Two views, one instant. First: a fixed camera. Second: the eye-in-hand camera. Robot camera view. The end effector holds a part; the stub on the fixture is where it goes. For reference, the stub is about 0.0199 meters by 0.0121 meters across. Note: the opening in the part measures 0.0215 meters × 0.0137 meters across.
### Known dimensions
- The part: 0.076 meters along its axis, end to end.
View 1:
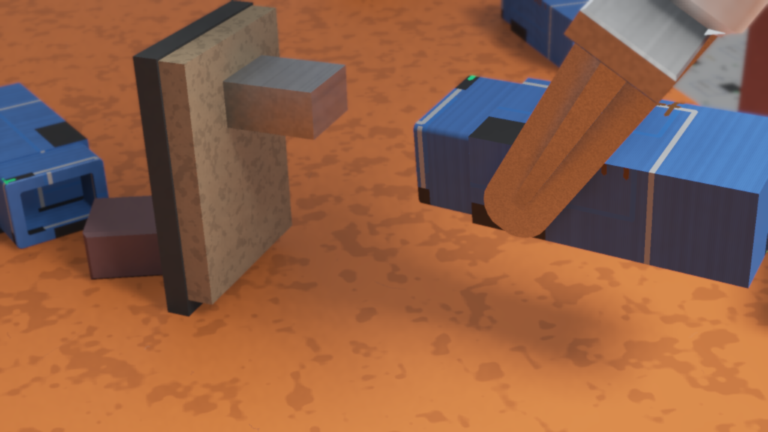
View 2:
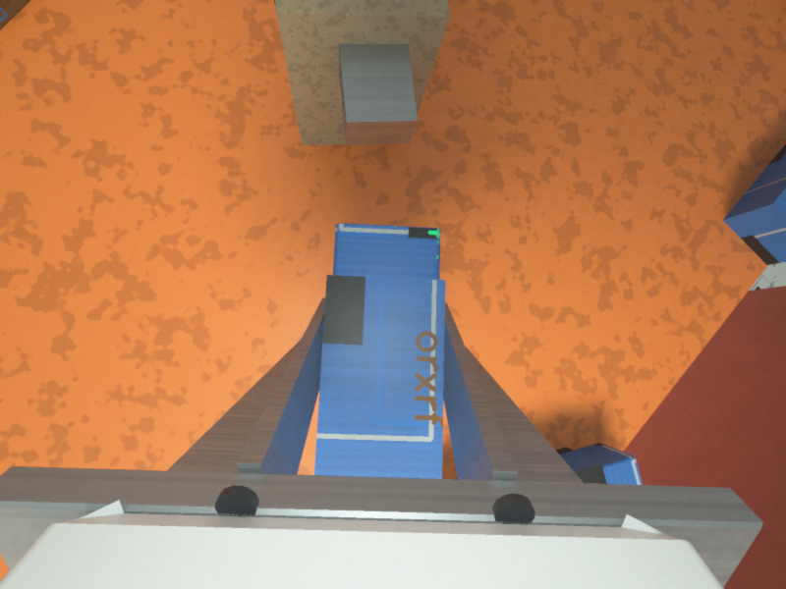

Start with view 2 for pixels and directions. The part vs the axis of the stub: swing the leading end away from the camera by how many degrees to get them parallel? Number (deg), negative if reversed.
-2
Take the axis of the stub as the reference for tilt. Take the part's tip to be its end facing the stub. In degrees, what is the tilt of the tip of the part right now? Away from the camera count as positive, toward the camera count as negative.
+2°
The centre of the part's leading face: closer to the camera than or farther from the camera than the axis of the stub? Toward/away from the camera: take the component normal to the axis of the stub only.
farther
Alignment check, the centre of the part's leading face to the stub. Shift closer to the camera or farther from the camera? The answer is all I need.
closer
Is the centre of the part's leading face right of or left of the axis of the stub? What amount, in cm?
0.1 cm left
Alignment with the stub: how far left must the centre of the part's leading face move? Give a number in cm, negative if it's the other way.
-0.1
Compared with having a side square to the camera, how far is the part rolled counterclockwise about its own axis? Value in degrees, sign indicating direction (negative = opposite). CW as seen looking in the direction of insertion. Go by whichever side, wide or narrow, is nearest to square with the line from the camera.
-1
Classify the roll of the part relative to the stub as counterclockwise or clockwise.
counterclockwise
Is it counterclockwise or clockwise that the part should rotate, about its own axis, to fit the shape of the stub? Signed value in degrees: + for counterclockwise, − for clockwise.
-6
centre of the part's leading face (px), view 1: [444, 137]
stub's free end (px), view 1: [330, 101]
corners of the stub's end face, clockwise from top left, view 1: [311, 92], [345, 64], [347, 110], [313, 140]
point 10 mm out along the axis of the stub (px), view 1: [368, 106]
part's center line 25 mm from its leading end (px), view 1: [543, 157]
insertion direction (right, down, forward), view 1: [-0.93, -0.15, 0.35]
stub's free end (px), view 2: [380, 133]
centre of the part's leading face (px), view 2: [387, 236]
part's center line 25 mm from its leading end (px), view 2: [384, 320]
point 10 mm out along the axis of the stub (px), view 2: [384, 165]
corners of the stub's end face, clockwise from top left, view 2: [346, 122], [417, 120], [409, 143], [346, 145]
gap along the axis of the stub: 3.0 cm
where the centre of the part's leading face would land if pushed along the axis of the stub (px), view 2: [377, 142]
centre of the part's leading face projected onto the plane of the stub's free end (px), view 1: [330, 122]
